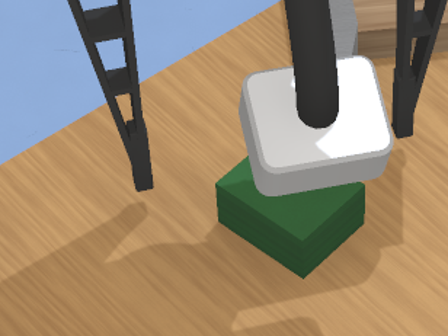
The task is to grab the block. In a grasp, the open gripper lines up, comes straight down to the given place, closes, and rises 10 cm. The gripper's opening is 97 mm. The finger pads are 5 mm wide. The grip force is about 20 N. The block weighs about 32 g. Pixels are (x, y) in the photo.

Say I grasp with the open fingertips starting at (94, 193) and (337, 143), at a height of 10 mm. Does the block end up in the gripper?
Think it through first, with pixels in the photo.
Way in: clear.
The fingers overlap it by 13 mm from their tips.
They only catch its edge, so the first finger pushes it aside.
Answer: No
